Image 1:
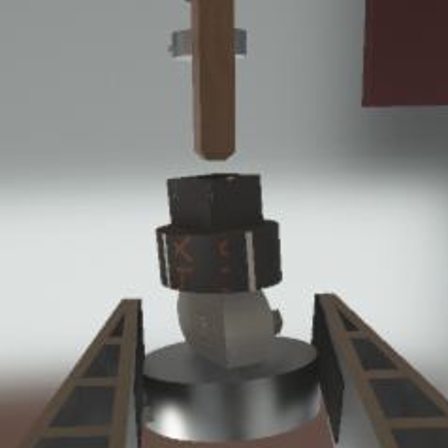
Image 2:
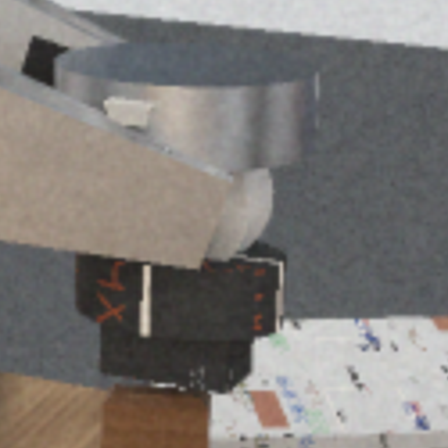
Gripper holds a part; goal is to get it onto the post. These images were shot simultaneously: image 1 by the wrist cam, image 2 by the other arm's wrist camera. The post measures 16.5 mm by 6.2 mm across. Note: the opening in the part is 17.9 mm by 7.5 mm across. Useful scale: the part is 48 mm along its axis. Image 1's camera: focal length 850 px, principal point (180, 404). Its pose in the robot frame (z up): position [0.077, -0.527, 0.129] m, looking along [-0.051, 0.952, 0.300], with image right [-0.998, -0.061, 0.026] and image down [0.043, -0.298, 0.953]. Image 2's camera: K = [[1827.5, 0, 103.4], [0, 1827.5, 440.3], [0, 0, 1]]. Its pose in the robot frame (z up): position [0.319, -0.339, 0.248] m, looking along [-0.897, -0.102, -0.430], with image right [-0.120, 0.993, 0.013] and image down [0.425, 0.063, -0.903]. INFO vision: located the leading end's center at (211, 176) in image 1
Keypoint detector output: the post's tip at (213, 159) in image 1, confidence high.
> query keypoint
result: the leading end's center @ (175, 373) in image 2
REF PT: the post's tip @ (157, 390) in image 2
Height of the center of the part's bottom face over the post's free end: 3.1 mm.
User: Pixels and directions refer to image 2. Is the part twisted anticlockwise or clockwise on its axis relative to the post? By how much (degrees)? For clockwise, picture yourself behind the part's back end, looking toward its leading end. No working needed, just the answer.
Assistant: clockwise, 18 deg
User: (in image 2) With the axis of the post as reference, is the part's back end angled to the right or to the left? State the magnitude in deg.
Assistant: 0 deg
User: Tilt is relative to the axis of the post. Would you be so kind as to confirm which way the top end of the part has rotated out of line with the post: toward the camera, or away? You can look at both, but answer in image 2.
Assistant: Away
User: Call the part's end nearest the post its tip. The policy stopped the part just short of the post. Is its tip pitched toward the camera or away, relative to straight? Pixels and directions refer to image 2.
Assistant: Its tip is pitched toward the camera.
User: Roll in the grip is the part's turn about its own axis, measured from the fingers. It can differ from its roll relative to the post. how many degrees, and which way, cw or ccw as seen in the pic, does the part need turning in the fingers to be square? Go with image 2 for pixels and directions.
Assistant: 21° ccw
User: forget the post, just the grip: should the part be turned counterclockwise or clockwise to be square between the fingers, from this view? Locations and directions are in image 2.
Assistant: counterclockwise
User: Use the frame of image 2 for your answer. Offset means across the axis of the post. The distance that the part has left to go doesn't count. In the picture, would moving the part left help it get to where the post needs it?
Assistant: Yes
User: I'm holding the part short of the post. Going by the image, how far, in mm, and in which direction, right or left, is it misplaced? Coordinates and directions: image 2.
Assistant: 2.8 mm, right
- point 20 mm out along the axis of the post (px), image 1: (215, 266)
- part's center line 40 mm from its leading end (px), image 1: (227, 375)
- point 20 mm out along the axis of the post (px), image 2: (160, 269)
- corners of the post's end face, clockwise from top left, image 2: (115, 384), (201, 389), (199, 397), (113, 392)
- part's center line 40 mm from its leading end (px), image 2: (185, 115)
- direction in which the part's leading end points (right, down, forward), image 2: [-0.02, 0.93, 0.37]
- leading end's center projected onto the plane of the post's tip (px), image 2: (174, 392)
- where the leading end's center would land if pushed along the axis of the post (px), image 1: (210, 159)
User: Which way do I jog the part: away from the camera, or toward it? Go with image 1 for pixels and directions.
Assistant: toward
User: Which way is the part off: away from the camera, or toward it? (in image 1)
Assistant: away
